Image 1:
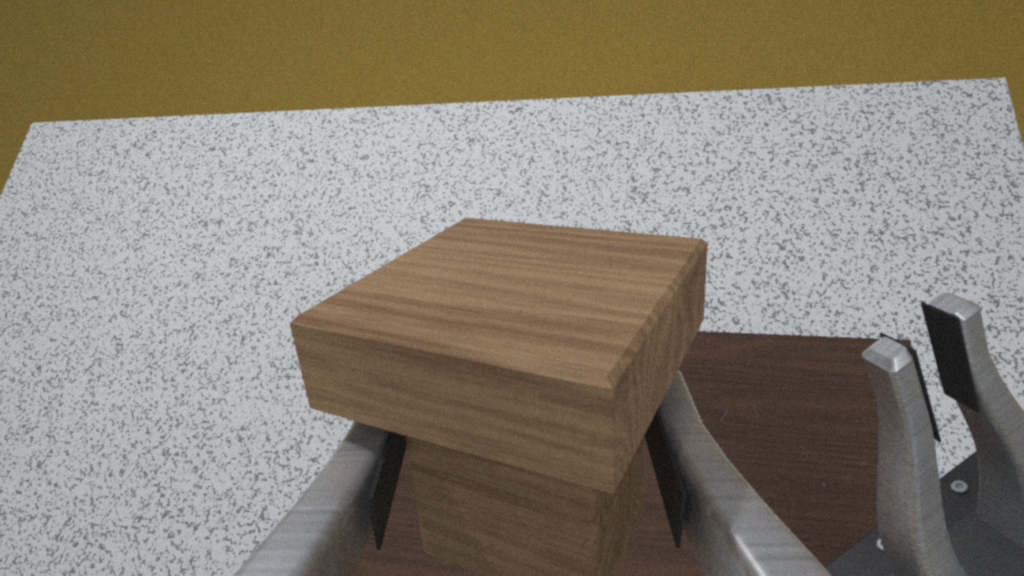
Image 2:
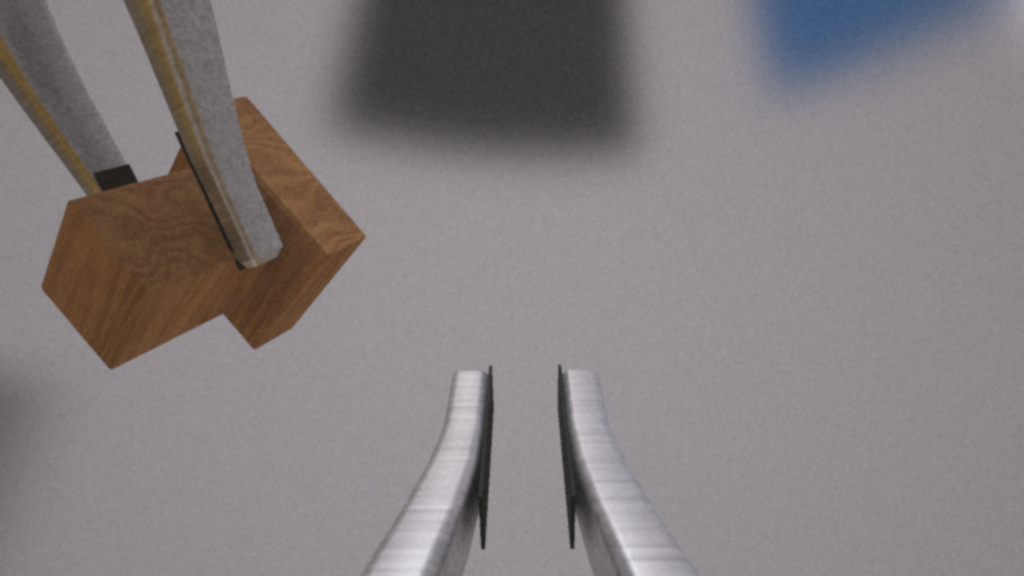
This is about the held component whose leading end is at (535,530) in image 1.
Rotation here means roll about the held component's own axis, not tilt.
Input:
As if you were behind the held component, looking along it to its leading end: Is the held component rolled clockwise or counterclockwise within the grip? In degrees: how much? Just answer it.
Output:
clockwise, 26.8°

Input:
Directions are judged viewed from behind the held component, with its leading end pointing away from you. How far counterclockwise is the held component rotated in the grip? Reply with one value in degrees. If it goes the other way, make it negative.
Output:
-26.8

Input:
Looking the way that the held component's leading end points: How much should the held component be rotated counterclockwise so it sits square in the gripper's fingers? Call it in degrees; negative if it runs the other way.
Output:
26.8
